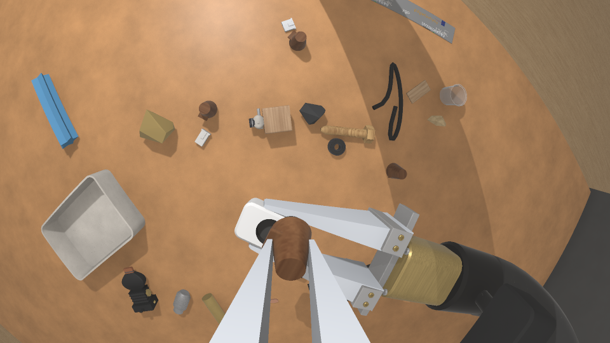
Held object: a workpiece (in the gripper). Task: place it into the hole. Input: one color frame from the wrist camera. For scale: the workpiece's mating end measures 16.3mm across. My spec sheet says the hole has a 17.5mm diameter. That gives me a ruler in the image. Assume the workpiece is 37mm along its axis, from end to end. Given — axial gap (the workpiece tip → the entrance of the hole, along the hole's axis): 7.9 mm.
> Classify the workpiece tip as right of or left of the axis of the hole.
Right

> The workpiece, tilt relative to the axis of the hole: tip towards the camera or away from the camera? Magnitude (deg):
Towards, 14°

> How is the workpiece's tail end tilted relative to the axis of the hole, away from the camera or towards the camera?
Away

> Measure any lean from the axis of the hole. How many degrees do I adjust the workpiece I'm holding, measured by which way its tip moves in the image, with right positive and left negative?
8°

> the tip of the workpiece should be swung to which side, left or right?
right

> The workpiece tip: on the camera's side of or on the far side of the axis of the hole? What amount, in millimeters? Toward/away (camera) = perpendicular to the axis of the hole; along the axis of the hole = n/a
Camera's side, 10.2 mm
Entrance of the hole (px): (269, 232)
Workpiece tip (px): (291, 227)
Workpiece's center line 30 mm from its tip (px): (290, 260)
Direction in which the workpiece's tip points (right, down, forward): [-0.02, -0.38, 0.93]
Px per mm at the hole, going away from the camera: 1.5
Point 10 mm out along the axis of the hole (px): (267, 237)
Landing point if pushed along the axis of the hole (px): (291, 223)
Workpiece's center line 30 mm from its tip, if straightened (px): (286, 245)
